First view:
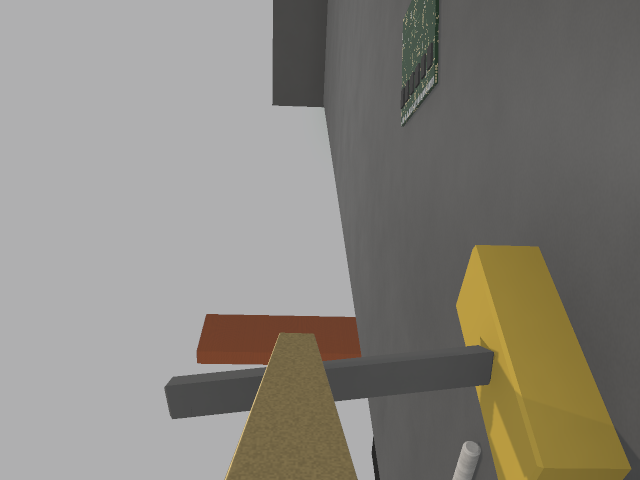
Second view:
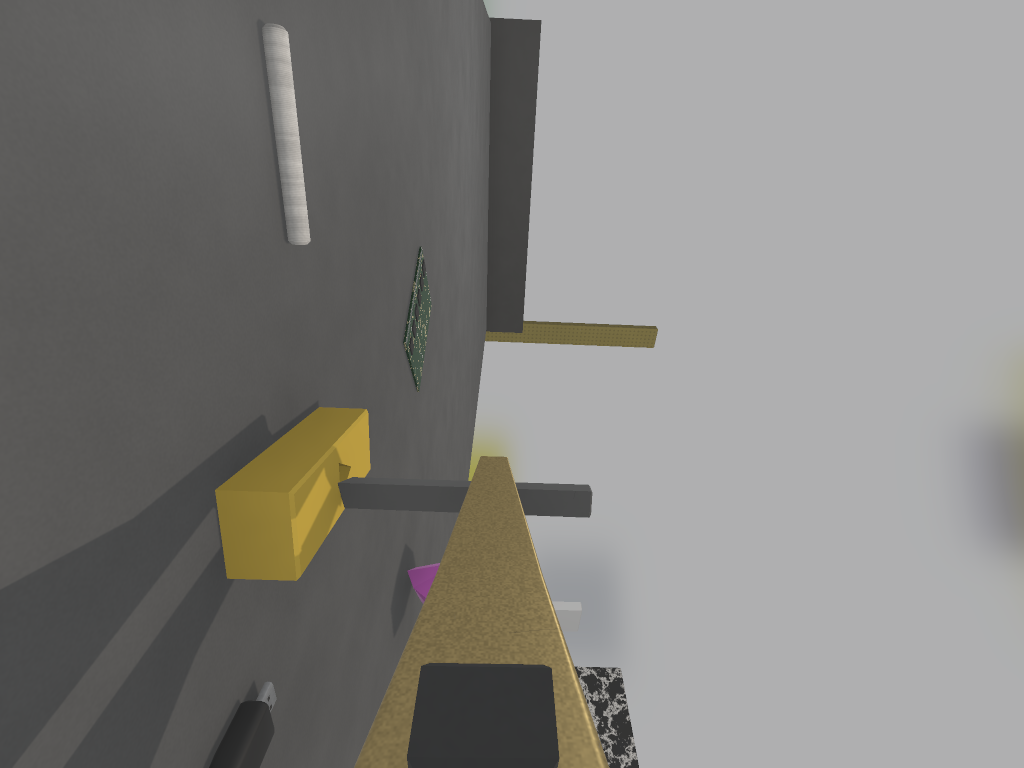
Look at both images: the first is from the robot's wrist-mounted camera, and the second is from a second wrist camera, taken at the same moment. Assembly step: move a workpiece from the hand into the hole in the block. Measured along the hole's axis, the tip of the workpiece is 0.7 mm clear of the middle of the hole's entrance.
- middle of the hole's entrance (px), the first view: x=486, y=359
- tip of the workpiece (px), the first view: x=488, y=360
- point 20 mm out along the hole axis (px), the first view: x=403, y=358
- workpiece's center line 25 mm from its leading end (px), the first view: x=383, y=371
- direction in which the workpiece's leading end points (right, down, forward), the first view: [0.99, -0.09, 0.08]
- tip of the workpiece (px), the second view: x=343, y=489
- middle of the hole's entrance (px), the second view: x=343, y=476
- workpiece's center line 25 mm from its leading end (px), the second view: x=424, y=492
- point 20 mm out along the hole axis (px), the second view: x=409, y=478
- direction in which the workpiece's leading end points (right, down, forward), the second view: [-1.00, -0.01, 0.10]
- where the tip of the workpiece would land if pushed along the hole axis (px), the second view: x=341, y=489
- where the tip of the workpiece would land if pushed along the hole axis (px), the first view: x=491, y=360

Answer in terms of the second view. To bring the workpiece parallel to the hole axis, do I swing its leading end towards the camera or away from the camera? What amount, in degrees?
7 degrees towards

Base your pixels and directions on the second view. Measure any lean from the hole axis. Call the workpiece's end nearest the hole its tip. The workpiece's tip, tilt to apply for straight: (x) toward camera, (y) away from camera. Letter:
x

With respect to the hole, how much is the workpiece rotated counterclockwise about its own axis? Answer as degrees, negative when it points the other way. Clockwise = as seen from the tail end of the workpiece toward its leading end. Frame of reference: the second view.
+13

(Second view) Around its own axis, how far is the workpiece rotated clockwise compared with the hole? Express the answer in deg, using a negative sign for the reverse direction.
-13
